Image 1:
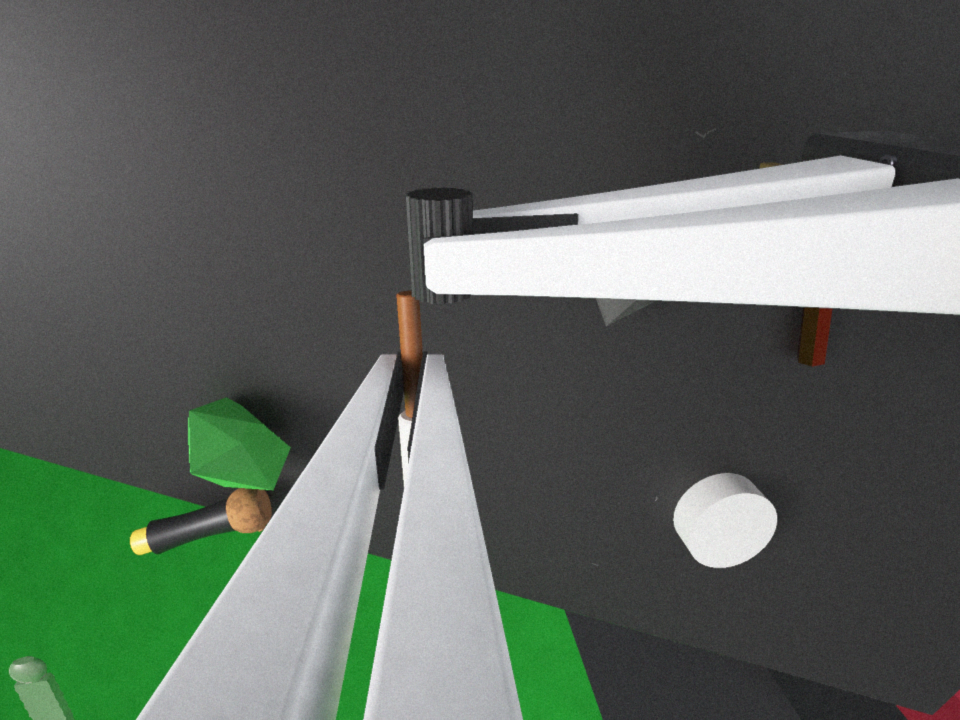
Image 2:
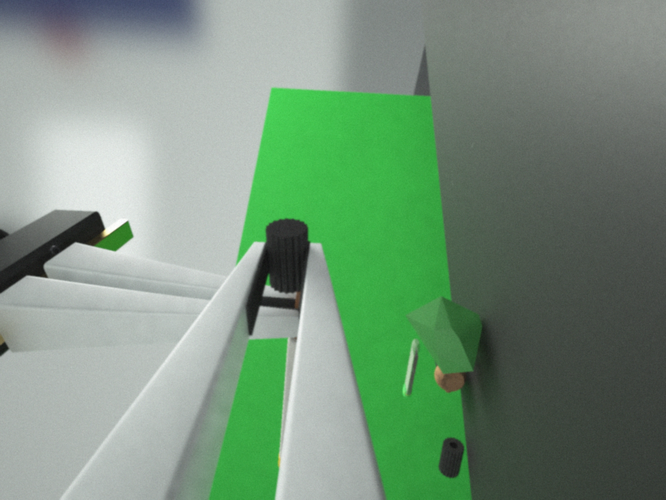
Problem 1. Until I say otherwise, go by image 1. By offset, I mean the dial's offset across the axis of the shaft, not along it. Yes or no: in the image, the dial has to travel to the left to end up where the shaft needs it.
Yes

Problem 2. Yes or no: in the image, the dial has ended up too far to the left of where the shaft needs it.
No

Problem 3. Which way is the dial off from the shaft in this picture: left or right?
right

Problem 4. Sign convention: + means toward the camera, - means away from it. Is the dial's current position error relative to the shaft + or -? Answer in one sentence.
The error is +.

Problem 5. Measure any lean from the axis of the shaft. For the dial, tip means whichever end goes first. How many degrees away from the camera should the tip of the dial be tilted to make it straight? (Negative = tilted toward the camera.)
-6°

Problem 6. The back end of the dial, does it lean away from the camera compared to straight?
No
